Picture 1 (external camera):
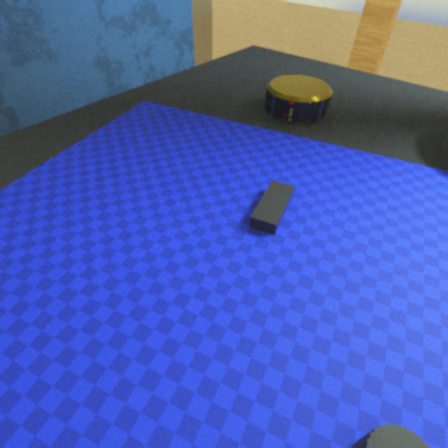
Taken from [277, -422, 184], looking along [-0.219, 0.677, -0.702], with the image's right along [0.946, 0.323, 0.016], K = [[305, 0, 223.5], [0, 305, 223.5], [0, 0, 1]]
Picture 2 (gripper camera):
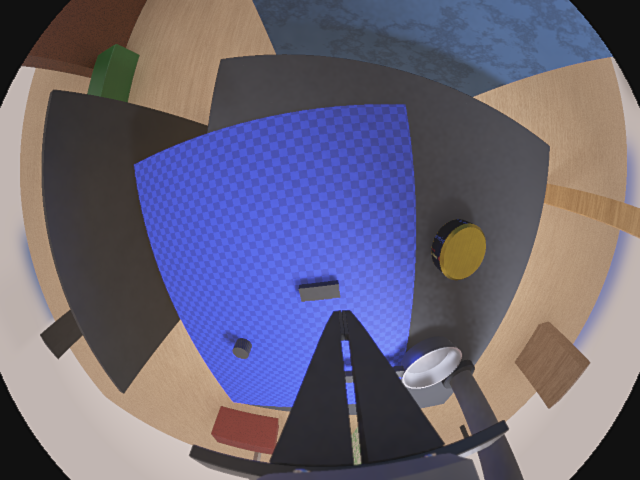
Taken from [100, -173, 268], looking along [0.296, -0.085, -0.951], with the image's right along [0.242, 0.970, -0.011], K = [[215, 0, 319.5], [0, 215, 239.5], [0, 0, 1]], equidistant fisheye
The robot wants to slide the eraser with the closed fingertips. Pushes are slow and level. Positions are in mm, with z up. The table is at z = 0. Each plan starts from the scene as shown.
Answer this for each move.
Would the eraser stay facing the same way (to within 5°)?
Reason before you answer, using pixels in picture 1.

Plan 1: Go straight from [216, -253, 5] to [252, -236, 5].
Center of mass: [273, 206]
Path: [216, 225] to [264, 221]
Looking along the push, its line passes 17 mm right of the center of mass.
Pushing on the right turns it counterclockwise.
Answer: No

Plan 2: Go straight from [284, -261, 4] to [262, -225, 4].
Center of mass: [273, 206]
Path: [297, 253] to [277, 216]
The line of the push goes through the center of mass.
The fingertip meets that side 52° from head-on, so it slides along it, and the force ends up left of the center of mass.
That turns it clockwise.
Answer: No

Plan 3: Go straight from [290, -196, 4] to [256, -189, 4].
Center of mass: [273, 206]
Path: [315, 202] to [279, 190]
Looking along the push, its line passes 25 mm right of the center of mass.
Pushing on the right turns it counterclockwise.
Answer: No
